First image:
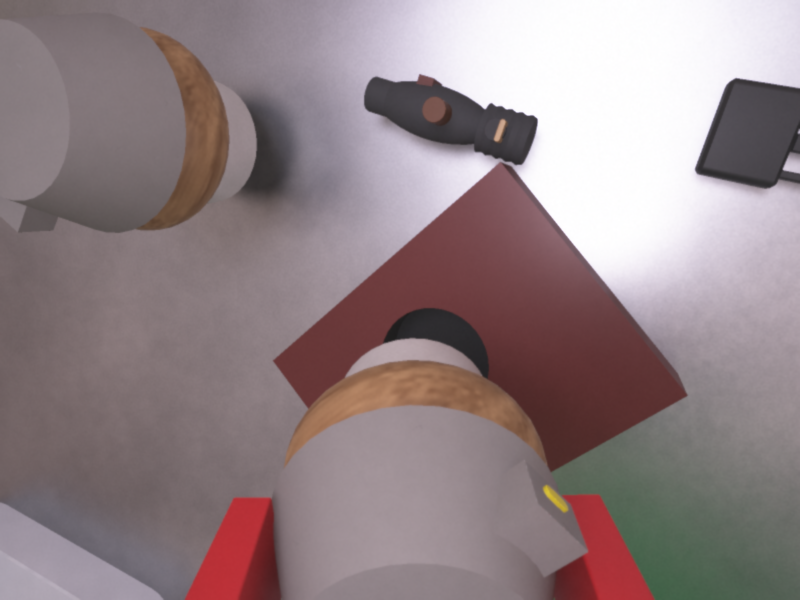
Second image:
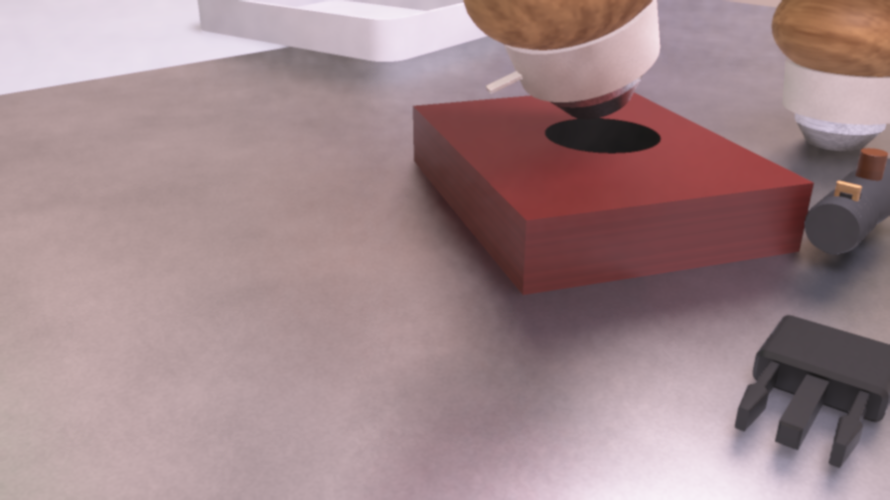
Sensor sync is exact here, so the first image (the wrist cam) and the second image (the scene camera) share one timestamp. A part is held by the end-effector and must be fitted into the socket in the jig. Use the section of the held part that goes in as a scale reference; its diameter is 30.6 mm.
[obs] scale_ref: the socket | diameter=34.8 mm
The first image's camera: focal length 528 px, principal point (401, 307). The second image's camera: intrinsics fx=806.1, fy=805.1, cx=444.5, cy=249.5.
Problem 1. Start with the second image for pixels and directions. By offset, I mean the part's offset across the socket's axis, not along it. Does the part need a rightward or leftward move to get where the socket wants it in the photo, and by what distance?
Rightward, 1.9 mm
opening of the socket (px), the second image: (602, 134)
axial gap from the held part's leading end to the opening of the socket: 9.6 mm
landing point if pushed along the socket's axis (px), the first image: (423, 370)

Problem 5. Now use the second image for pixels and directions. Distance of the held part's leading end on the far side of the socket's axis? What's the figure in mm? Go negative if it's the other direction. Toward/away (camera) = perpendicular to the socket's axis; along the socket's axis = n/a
3.6

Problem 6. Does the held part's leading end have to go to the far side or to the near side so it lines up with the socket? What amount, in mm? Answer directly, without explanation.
near side, 3.6 mm
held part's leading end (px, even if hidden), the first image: (413, 379)
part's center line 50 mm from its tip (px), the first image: (415, 506)

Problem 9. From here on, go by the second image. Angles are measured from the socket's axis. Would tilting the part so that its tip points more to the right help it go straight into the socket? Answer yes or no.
no

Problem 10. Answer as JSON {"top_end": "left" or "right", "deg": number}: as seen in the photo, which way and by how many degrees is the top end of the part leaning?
{"top_end": "left", "deg": 16}
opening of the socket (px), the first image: (433, 363)
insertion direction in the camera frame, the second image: [0.00, 0.90, 0.44]
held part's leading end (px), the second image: (598, 100)
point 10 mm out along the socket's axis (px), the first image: (423, 372)

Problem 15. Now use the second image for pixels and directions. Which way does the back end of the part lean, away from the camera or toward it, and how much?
Toward the camera, 17 degrees.

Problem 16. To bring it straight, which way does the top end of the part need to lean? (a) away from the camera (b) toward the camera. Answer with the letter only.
a
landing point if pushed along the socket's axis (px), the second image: (595, 130)

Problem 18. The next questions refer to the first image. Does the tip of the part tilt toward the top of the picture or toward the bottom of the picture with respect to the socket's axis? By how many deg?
up, 12°
